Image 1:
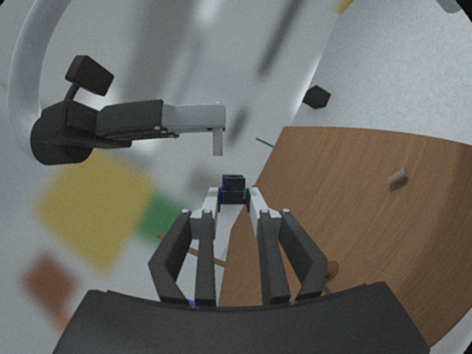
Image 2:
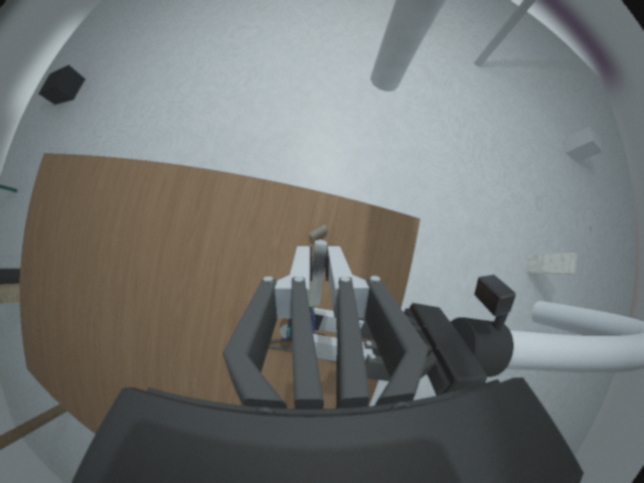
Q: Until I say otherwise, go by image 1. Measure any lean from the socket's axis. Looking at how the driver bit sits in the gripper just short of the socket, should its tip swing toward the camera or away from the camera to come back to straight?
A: Its tip should swing 2.6° away from the camera.
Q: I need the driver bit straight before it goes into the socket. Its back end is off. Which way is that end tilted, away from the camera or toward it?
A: Away from the camera.
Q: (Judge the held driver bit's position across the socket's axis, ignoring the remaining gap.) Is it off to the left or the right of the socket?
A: left
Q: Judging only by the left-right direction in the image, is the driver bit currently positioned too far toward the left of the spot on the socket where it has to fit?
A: Yes
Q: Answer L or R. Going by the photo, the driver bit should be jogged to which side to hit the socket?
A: R
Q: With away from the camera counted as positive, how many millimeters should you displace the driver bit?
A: 7 mm
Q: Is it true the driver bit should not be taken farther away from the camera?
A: No
